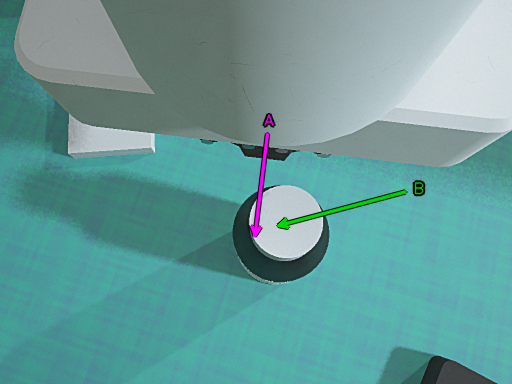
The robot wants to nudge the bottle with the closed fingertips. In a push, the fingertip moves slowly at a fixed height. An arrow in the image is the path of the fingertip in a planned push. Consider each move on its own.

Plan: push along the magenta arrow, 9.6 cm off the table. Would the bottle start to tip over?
Yes

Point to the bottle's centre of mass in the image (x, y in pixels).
[277, 239]

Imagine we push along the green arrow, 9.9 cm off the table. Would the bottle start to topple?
Yes
